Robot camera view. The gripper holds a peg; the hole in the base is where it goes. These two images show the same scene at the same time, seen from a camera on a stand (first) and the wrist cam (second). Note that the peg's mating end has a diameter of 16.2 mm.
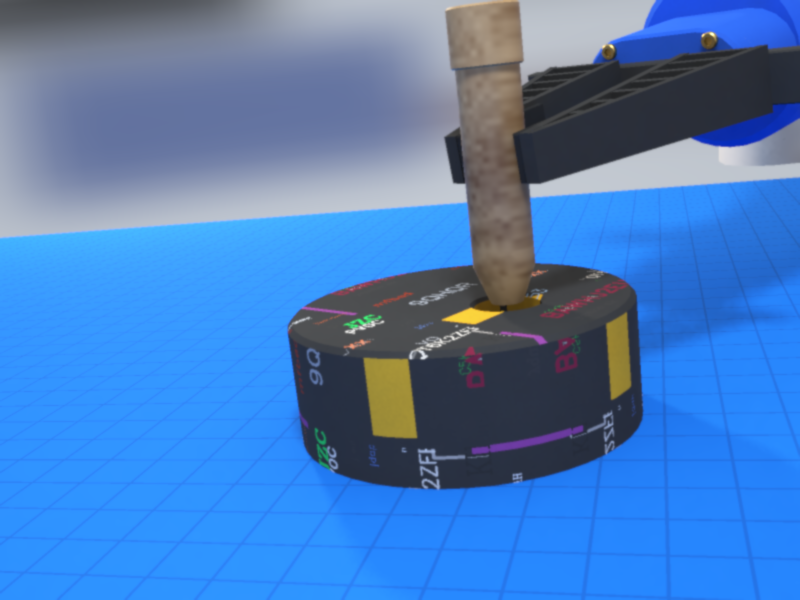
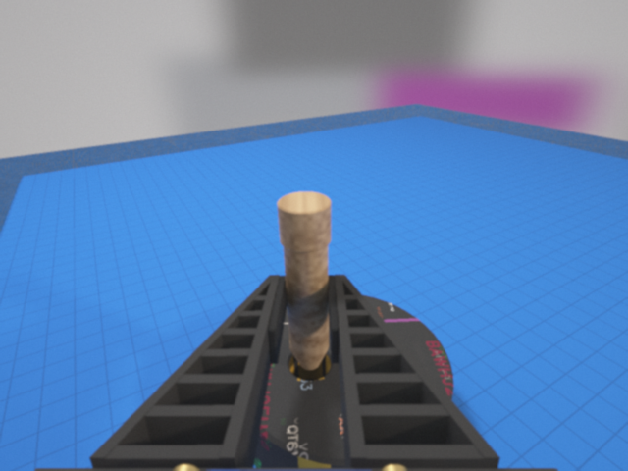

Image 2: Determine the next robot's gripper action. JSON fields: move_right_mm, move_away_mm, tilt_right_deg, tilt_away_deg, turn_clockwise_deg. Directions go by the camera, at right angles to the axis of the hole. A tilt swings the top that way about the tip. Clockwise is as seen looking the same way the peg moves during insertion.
{"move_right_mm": 0.0, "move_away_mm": 0.0, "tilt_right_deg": 0, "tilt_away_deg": 0, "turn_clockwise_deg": 0}
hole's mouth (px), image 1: x=507, y=301
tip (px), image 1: x=507, y=301
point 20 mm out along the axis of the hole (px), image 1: x=500, y=226
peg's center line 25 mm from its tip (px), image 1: x=499, y=206
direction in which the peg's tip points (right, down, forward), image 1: [0.11, 0.97, 0.23]
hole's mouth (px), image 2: x=309, y=362
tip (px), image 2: x=309, y=362
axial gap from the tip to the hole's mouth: 0.0002 m
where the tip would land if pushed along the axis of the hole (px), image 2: x=309, y=362
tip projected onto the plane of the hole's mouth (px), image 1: x=507, y=301

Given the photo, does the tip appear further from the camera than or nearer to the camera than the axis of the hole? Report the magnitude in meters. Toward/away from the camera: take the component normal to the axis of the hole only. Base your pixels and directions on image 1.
0.0000 m
